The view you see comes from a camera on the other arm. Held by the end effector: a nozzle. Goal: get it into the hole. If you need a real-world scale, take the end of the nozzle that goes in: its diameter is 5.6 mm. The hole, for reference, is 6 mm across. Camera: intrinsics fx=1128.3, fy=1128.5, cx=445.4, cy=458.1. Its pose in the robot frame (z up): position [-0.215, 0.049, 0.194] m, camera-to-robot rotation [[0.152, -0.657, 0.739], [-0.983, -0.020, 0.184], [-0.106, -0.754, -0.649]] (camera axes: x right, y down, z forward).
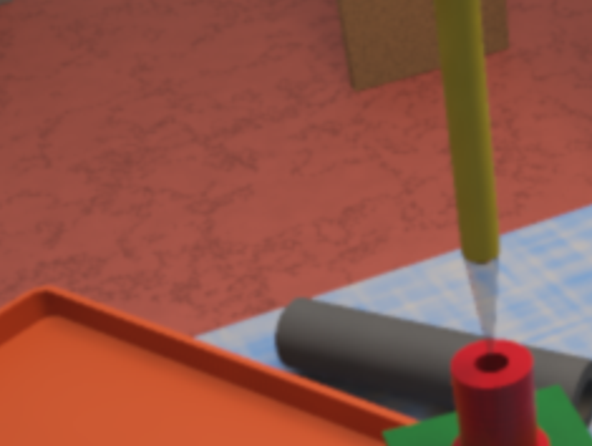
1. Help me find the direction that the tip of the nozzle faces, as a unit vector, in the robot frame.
[0.00, 0.00, -1.00]
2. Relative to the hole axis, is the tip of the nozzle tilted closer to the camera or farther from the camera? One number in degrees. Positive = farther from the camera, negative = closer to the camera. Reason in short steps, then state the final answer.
If it were straight, the nozzle would be seen about 55° from end-on
It's seen about 55° from end-on
Its top leans 55 - 55 = 0°
=> 0
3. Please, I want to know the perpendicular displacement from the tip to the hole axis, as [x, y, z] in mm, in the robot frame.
[0.0, 0.1, 0.0]
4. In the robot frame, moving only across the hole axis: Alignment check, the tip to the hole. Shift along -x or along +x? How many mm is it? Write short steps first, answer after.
Move right ≈ -0.1 mm, along [0.18, -0.98, 0.00]
Move farther from the camera ≈ 0.0 mm, along [0.98, 0.18, 0.00]
x: -0.1 × 0.18 + 0.0 × 0.98 = 0.0 mm
=> 0.0 mm
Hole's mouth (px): (491, 362)
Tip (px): (490, 351)
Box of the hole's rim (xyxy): [474, 352, 509, 373]
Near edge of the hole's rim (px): (492, 373)
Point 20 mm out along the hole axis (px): (481, 261)
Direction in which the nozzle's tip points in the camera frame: [0.11, 0.75, 0.65]
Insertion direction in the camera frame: [0.11, 0.75, 0.65]
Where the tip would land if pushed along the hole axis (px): (491, 362)
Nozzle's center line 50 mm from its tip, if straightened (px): (462, 63)
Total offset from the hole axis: 0.1 mm
